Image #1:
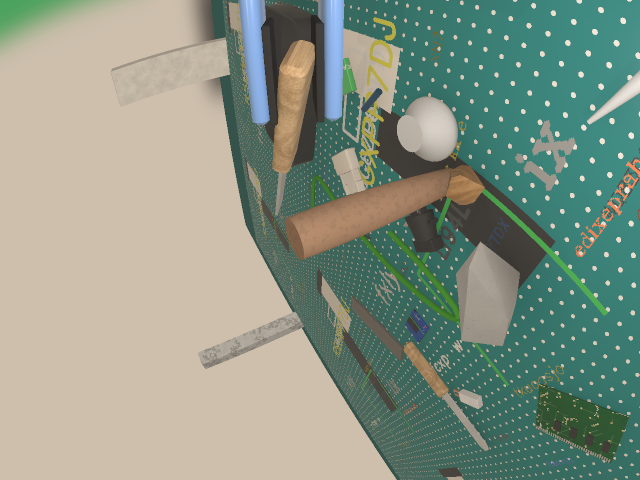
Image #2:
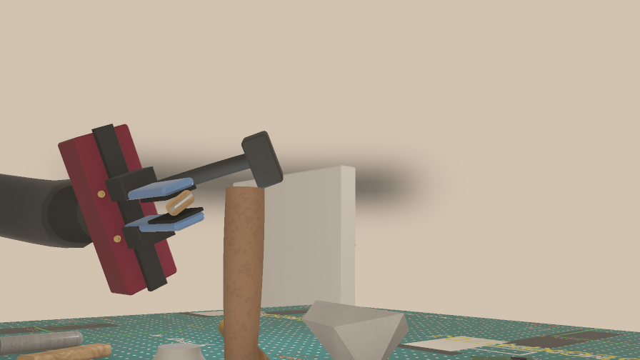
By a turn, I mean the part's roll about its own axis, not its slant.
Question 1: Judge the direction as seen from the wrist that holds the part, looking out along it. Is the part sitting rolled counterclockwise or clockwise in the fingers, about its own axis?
Clockwise
